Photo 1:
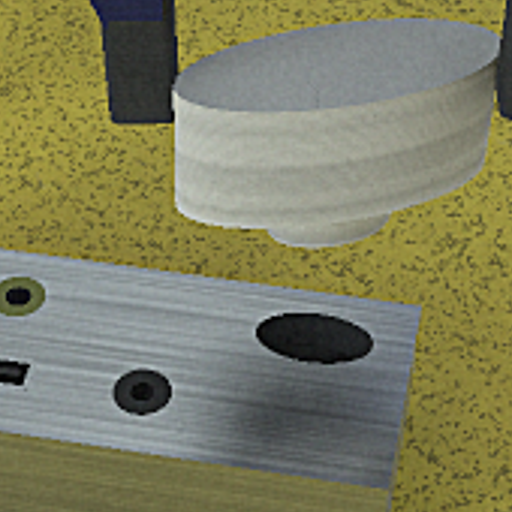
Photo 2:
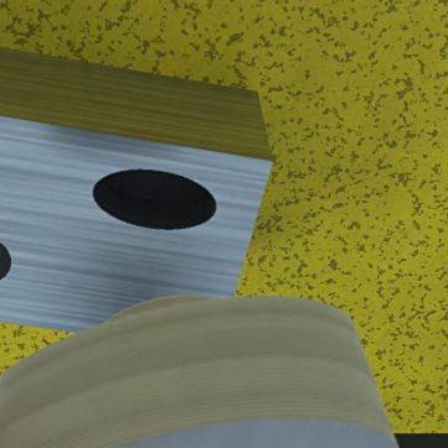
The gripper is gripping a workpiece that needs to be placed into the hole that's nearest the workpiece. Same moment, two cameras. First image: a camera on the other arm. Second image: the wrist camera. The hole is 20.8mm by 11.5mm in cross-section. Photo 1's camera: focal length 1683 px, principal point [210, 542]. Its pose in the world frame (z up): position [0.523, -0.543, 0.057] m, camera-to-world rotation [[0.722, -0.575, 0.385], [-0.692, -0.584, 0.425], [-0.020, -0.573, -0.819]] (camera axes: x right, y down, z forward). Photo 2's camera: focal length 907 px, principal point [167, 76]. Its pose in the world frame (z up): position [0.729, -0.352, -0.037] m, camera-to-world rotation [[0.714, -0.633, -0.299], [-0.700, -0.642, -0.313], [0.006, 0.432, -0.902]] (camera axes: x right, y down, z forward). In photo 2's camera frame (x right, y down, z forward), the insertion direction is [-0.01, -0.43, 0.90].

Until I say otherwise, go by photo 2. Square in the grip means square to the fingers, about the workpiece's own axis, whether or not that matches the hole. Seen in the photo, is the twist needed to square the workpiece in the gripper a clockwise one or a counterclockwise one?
It's a clockwise twist.

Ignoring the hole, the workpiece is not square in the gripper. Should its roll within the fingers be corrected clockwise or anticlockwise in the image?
Clockwise

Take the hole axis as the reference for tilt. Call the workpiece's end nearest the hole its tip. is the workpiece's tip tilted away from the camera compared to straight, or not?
yes

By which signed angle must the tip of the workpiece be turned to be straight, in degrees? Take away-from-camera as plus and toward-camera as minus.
-4.0°

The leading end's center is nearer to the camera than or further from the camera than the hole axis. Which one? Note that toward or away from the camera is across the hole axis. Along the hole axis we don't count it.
further

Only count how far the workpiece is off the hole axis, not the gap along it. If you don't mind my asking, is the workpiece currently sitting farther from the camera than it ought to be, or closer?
farther

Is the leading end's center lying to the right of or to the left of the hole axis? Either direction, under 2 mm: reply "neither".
neither

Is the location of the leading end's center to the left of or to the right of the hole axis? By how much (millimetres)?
1.3 mm right

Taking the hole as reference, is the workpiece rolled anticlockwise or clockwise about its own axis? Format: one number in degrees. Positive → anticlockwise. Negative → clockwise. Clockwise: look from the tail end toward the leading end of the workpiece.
26.4

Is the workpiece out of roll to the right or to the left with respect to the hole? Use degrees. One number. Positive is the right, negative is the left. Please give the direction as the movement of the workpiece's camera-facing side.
-26.4

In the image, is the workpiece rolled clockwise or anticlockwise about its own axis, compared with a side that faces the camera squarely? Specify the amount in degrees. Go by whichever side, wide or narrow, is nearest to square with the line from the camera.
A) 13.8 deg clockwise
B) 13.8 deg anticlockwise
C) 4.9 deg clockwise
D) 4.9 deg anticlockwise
B
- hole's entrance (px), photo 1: [314, 337]
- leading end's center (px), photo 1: [328, 224]
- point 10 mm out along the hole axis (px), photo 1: [316, 298]
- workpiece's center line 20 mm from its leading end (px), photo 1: [336, 120]
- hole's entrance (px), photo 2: [154, 200]
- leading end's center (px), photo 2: [162, 330]
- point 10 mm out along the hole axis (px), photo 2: [154, 235]
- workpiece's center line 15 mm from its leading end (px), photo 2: [165, 407]
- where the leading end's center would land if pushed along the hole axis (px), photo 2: [162, 210]
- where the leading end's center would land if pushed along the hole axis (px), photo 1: [322, 346]

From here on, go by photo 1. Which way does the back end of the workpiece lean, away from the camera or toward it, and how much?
Away from the camera, 4.1 degrees.

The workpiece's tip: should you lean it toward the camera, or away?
away
